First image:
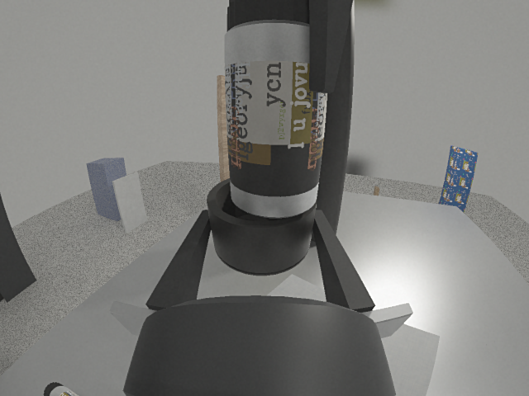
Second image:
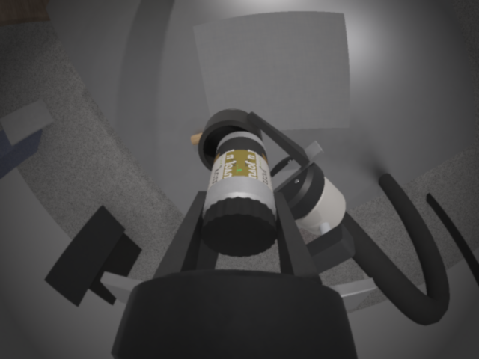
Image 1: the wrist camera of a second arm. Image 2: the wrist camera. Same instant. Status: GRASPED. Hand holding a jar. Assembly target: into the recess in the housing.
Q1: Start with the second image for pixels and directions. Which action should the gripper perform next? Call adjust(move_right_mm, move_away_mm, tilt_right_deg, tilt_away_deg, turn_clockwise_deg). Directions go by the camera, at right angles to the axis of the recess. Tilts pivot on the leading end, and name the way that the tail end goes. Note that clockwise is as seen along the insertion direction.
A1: adjust(-10.0, 1.0, 0, 0, 0)
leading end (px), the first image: x=273, y=196
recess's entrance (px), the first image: x=261, y=194
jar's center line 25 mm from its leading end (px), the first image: x=274, y=151
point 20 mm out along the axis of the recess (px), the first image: x=261, y=161
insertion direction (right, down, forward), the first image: [0.00, 0.87, 0.50]
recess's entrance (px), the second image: x=230, y=151
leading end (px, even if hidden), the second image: x=241, y=152
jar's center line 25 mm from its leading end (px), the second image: x=240, y=168
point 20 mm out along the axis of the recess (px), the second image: x=229, y=162
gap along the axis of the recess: 3.0 mm
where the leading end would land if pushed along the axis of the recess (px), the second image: x=241, y=151
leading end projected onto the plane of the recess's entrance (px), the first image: x=273, y=200

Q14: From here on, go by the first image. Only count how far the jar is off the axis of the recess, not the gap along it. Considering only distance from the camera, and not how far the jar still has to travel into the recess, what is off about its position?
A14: It is too close to the camera
